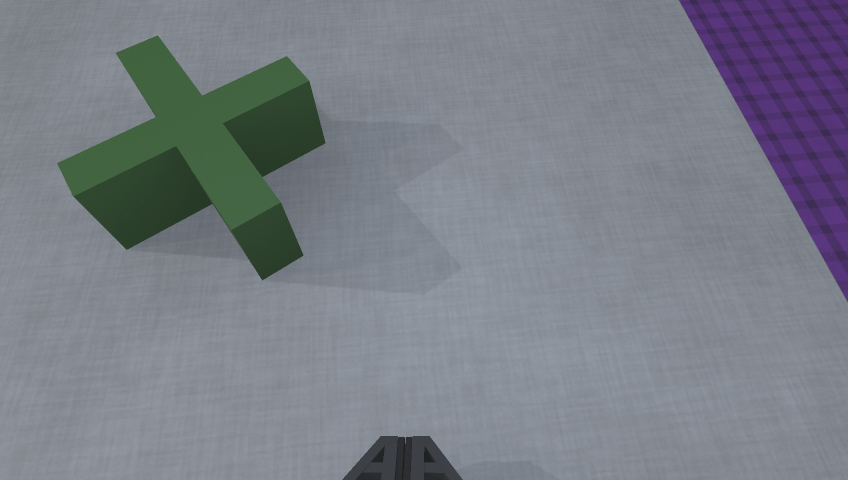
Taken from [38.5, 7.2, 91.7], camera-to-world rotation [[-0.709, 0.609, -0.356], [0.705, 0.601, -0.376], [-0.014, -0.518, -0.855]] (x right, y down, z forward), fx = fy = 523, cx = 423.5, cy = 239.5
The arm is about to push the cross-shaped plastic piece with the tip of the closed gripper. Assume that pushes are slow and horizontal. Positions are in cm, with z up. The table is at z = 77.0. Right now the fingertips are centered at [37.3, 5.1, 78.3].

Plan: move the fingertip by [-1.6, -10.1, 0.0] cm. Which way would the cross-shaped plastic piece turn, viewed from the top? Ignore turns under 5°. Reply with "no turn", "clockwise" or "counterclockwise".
no turn
